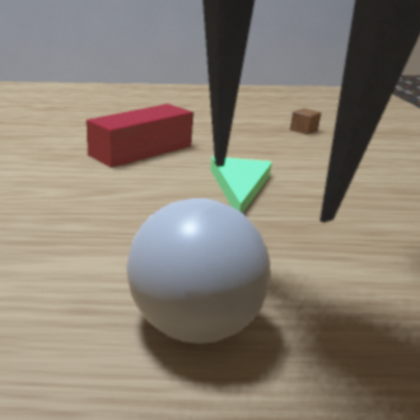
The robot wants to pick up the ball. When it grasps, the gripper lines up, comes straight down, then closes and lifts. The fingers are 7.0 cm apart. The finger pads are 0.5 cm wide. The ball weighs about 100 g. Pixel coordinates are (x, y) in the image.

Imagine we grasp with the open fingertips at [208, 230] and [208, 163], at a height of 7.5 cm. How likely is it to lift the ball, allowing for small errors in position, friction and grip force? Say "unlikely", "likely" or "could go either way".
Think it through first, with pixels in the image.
Way in: clear.
Between the pads: nothing. They close 0.6 cm short of it.
Answer: unlikely
